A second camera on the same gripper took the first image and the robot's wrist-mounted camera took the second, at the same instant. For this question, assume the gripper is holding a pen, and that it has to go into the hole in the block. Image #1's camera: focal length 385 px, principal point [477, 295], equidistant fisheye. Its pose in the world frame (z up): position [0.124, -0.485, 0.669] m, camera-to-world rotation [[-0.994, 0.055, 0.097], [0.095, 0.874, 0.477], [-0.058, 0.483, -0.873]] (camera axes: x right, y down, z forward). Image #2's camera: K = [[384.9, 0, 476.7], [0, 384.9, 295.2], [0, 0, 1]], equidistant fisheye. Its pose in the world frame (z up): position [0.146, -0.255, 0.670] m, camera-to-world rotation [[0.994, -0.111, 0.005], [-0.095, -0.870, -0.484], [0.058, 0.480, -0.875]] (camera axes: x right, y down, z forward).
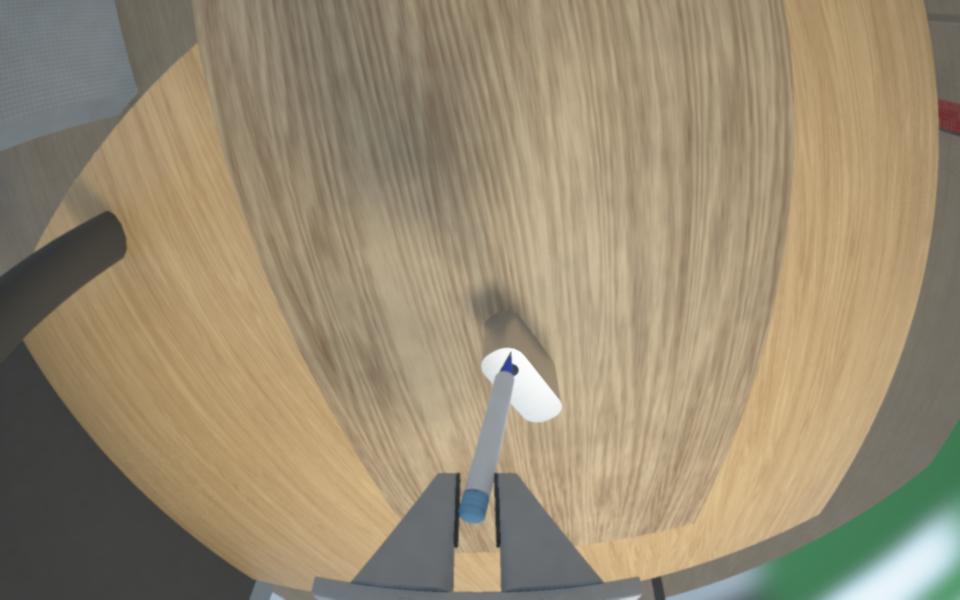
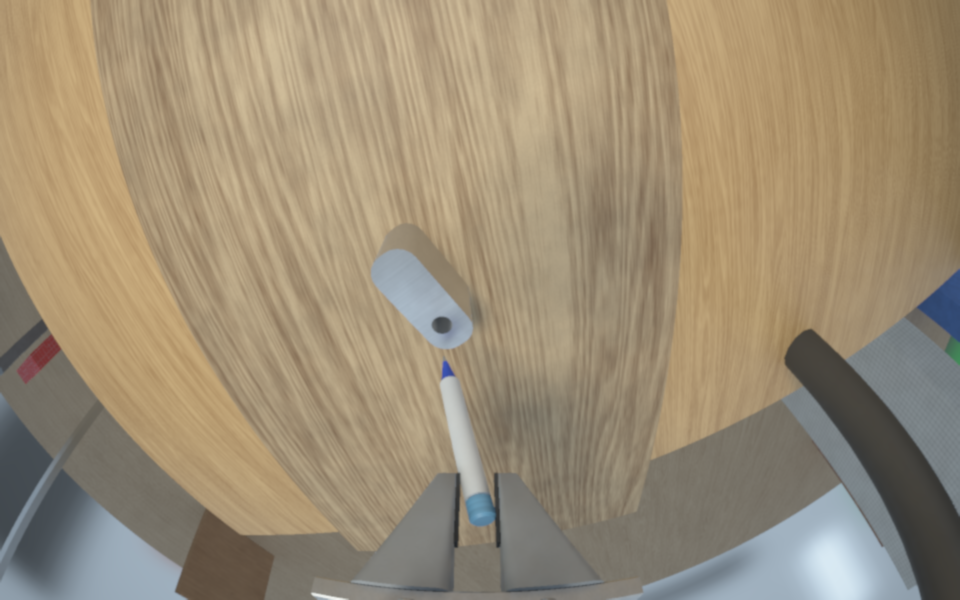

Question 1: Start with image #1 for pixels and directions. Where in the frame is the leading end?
[511, 351]

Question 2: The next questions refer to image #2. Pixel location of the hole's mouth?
[442, 325]

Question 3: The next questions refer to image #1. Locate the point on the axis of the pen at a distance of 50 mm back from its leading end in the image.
[493, 427]

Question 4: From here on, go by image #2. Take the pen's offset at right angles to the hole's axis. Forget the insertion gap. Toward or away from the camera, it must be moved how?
Toward the camera

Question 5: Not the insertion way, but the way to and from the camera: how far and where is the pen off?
15.7 mm too far from the camera

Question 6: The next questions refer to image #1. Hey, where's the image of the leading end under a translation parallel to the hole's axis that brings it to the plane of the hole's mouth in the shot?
[510, 346]

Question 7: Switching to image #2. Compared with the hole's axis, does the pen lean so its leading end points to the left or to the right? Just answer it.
left

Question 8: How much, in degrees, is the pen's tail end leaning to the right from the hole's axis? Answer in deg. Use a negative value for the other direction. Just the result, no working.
8

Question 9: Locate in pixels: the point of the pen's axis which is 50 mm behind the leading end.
[461, 431]

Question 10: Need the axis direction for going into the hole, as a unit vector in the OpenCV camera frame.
[-0.06, -0.48, 0.88]

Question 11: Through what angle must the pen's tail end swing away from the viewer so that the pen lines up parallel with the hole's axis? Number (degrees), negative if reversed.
1

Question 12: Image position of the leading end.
[443, 356]

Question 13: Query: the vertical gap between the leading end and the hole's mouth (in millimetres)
4.3 mm

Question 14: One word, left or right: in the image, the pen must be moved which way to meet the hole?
left

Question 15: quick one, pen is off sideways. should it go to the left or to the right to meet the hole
to the left

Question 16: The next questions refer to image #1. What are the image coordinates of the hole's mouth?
[509, 370]

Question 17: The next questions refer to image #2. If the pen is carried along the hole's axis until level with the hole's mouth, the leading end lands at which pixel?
[443, 351]

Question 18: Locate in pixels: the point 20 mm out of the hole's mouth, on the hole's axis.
[441, 350]
